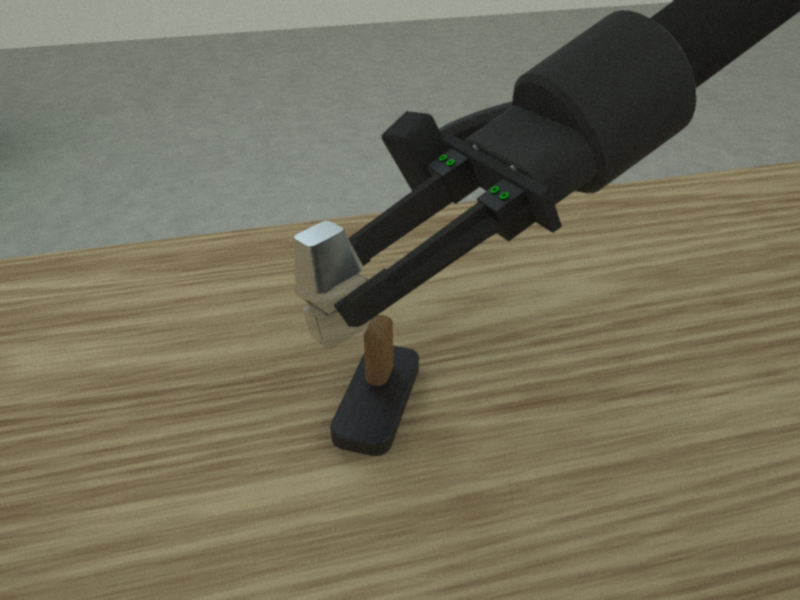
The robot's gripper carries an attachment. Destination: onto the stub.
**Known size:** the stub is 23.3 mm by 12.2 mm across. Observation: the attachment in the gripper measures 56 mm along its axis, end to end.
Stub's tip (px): x=378, y=326
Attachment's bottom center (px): x=343, y=328
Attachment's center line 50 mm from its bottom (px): x=321, y=244
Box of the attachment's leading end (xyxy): [309, 307, 376, 350]
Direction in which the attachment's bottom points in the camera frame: [0.15, 0.81, 0.57]
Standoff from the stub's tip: 6.4 mm
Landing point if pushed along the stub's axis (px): x=343, y=337

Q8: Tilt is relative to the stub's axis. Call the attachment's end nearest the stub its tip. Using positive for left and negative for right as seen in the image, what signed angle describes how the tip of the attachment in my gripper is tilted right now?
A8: -7.8°

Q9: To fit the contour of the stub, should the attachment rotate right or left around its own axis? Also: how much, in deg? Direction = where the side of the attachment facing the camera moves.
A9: Right, 34.8 deg

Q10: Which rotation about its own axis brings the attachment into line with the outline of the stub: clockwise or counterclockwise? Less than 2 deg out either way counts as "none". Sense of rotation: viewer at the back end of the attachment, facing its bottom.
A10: Counterclockwise

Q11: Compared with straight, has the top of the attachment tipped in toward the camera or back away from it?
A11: It has tipped 2.7 degrees back away from the camera.

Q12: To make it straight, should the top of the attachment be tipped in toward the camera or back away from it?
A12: It should be tipped 2.7 degrees in toward the camera.

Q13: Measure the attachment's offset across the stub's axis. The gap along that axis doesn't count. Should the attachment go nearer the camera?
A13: No

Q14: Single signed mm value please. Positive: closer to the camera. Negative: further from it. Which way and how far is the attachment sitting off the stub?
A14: 7.7

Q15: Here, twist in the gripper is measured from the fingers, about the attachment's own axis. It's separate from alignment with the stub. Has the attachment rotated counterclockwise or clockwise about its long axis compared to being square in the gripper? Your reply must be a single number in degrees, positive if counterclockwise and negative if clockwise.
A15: +13.9
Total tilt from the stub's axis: 8.2 deg
